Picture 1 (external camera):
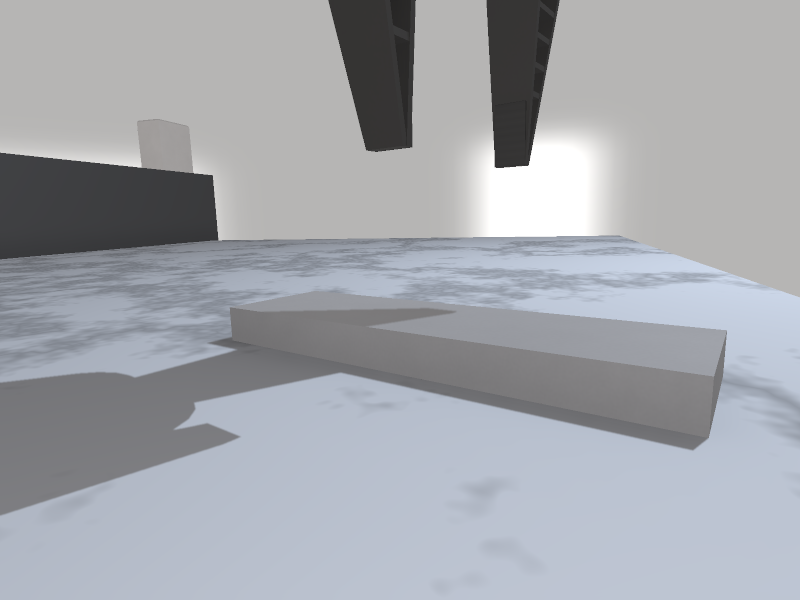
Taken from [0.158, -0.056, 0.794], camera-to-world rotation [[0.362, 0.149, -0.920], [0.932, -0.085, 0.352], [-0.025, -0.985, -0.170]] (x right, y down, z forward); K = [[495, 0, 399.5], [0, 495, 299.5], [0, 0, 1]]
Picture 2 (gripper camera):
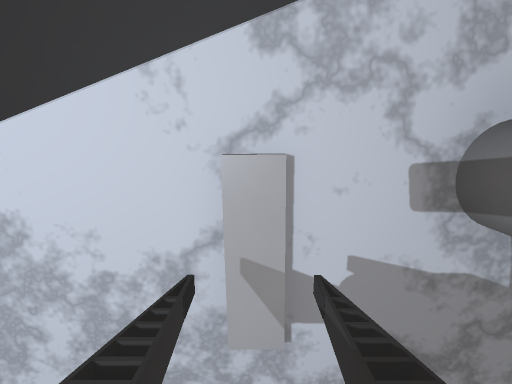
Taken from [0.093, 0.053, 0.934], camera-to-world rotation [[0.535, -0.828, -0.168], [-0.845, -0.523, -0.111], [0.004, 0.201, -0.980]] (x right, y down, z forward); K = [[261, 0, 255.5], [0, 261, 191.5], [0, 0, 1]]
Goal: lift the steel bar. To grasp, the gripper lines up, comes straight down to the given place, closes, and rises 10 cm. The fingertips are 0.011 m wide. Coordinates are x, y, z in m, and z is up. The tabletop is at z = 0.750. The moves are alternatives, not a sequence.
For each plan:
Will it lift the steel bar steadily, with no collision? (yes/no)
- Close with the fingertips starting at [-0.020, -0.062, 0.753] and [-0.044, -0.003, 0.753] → no
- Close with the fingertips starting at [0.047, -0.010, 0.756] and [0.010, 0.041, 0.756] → yes
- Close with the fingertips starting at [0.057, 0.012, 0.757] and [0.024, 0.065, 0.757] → no
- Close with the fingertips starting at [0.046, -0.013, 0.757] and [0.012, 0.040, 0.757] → yes
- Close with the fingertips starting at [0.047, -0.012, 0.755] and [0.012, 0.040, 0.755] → yes
